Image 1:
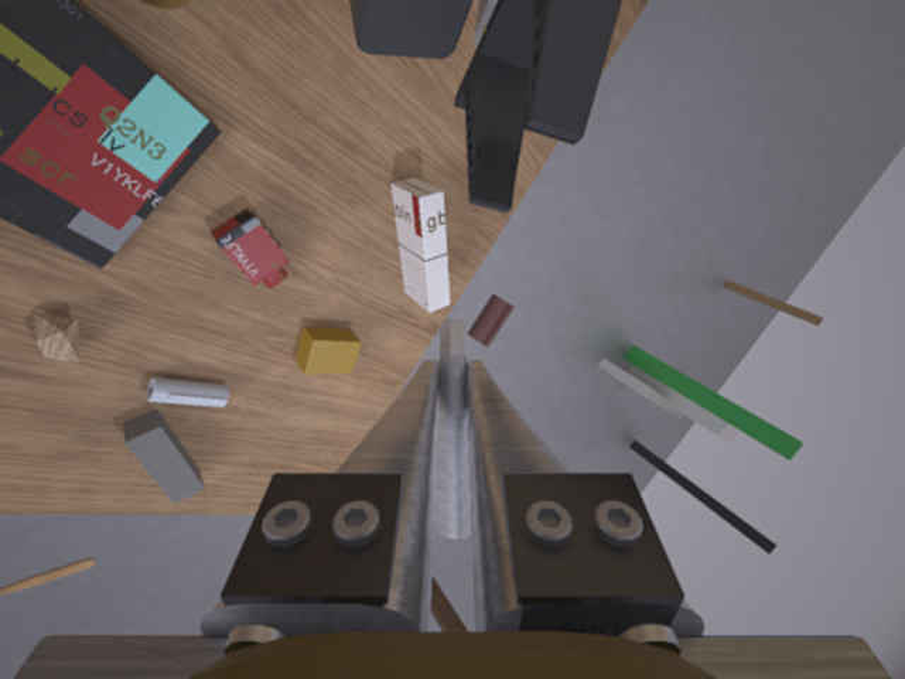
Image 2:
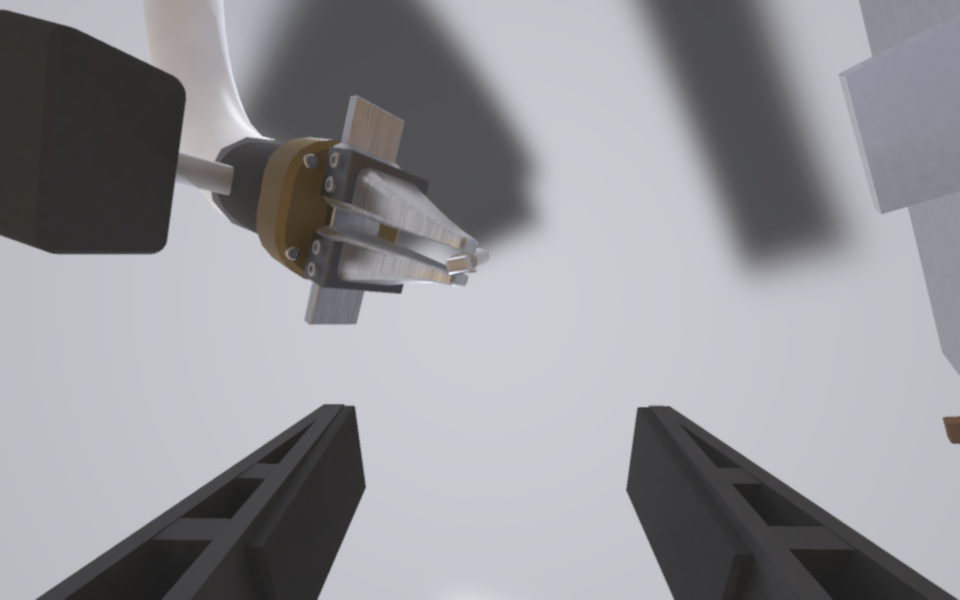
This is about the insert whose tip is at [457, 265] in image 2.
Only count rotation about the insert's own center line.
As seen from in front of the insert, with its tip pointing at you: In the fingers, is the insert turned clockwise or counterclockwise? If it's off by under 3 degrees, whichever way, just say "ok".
Counterclockwise
